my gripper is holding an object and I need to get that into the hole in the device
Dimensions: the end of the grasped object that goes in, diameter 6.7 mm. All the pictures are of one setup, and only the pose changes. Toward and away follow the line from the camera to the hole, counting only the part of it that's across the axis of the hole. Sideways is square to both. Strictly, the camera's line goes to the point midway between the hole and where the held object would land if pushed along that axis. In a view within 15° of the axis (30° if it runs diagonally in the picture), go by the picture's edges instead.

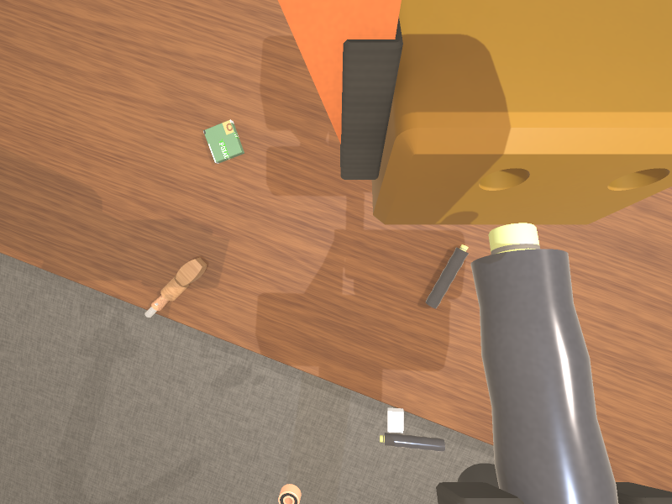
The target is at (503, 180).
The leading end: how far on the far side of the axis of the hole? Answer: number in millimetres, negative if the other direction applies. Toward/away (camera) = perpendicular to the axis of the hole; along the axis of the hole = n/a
0
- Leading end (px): (511, 230)
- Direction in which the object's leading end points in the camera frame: [0.00, -0.96, 0.27]

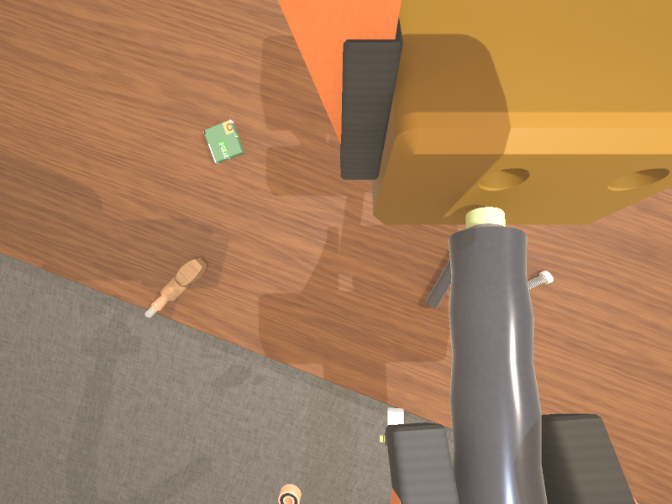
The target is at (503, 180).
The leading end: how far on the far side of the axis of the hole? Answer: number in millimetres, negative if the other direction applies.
+7
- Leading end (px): (484, 214)
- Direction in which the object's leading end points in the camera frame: [0.09, -0.96, 0.27]

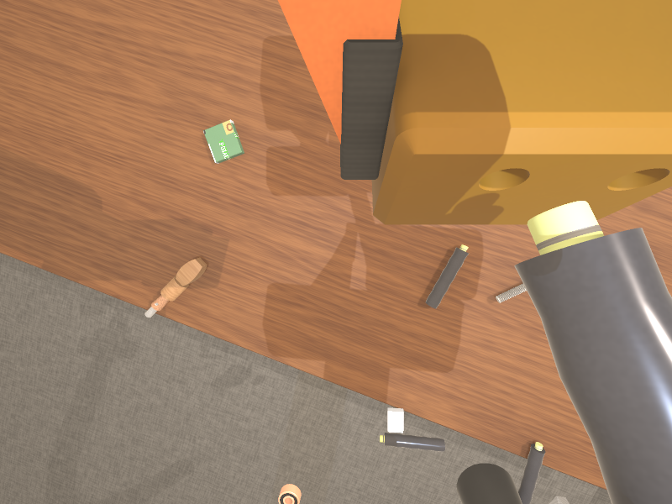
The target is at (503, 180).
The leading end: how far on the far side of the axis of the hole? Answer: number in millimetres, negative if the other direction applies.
-8
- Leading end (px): (555, 212)
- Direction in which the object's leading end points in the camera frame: [-0.24, -0.94, 0.25]

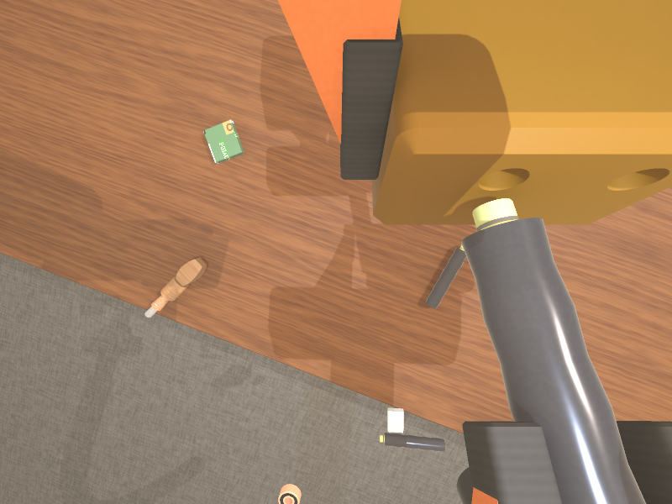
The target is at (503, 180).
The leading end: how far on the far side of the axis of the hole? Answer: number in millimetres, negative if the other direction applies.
+4
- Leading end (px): (491, 206)
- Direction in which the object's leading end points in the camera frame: [-0.17, -0.95, 0.26]

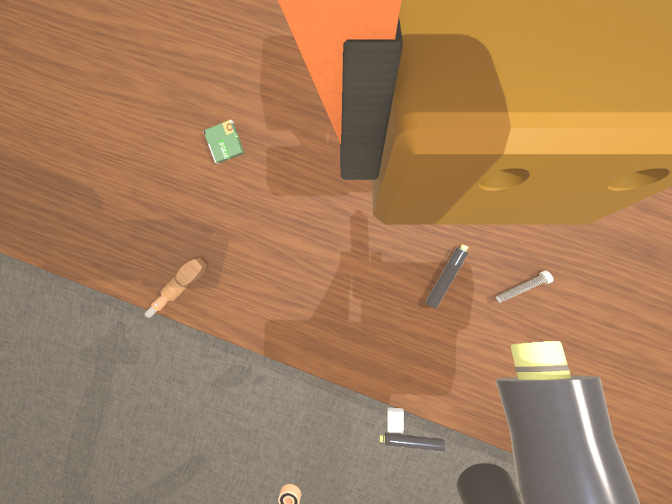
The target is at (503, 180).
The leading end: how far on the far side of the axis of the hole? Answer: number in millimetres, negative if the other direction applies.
+4
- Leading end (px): (534, 343)
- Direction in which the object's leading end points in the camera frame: [-0.05, -0.94, 0.34]

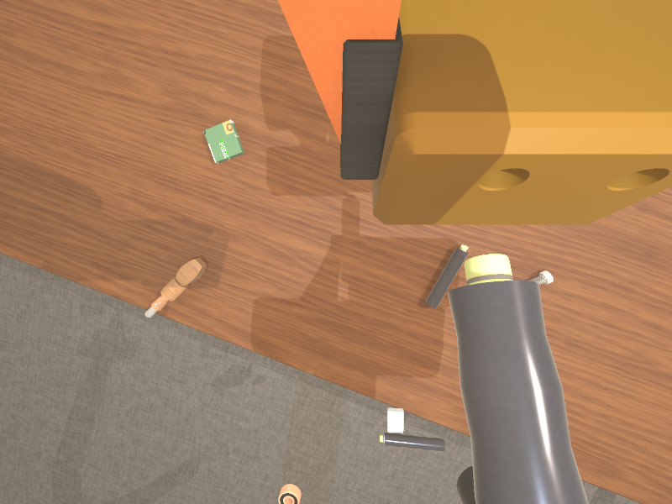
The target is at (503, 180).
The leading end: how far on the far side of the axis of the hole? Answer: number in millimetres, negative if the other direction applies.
+1
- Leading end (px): (485, 259)
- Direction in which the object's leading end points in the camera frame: [-0.02, -0.95, 0.32]

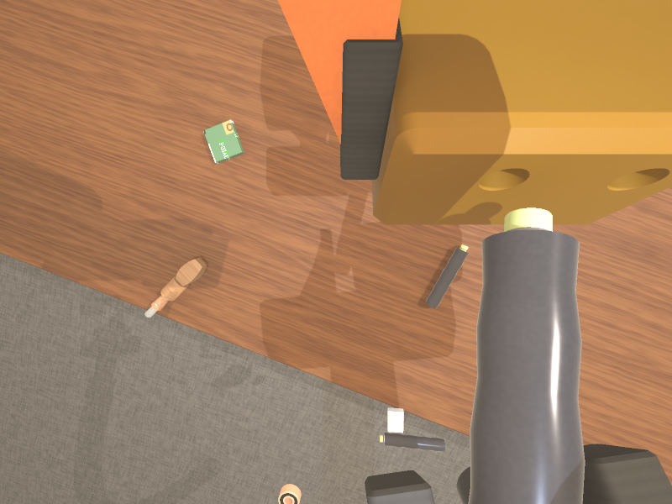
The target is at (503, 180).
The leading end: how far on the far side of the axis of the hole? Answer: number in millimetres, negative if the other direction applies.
+2
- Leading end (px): (527, 216)
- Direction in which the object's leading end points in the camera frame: [0.18, -0.95, 0.27]

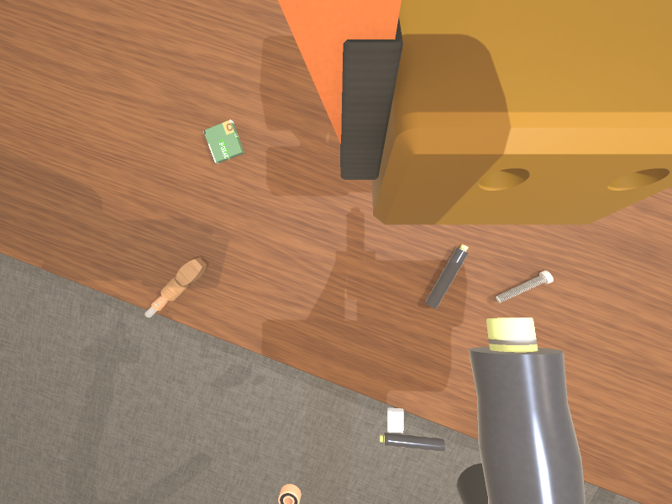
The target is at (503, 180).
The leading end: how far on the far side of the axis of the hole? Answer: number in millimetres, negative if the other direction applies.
+4
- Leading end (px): (508, 317)
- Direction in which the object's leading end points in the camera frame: [-0.02, -0.98, 0.21]
